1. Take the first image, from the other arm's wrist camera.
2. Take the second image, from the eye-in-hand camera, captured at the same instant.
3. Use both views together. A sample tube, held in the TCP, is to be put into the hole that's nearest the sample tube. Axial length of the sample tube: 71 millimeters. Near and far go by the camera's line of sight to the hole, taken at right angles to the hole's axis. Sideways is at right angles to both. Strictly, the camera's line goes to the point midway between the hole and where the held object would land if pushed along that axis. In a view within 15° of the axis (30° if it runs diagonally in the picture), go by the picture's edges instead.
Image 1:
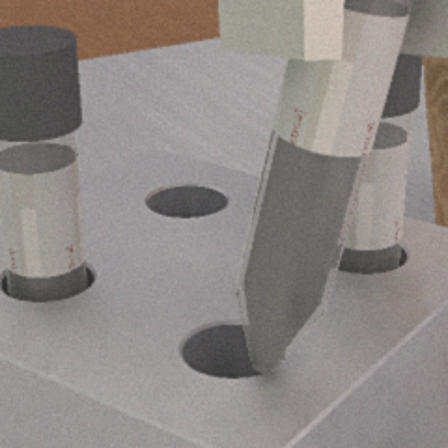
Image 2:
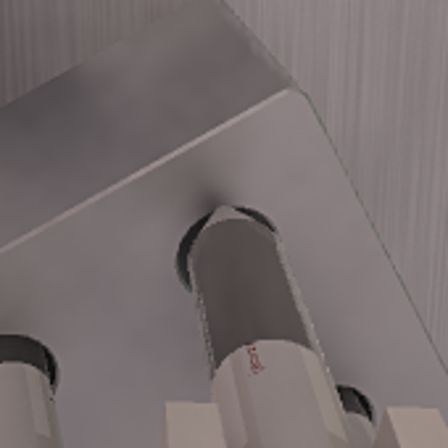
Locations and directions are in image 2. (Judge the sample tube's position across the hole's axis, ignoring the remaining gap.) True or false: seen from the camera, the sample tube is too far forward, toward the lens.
True
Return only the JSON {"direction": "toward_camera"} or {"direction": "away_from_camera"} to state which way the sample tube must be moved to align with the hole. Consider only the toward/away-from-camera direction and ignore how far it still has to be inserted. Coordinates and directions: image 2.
{"direction": "away_from_camera"}
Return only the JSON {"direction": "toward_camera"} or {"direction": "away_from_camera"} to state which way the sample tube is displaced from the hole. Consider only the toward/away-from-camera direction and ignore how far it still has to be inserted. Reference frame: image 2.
{"direction": "toward_camera"}
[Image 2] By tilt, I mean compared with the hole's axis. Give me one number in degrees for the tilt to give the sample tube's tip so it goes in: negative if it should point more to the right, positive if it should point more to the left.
+7.9°
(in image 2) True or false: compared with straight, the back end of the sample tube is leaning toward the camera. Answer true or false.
true
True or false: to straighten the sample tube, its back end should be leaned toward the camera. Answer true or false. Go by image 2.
false
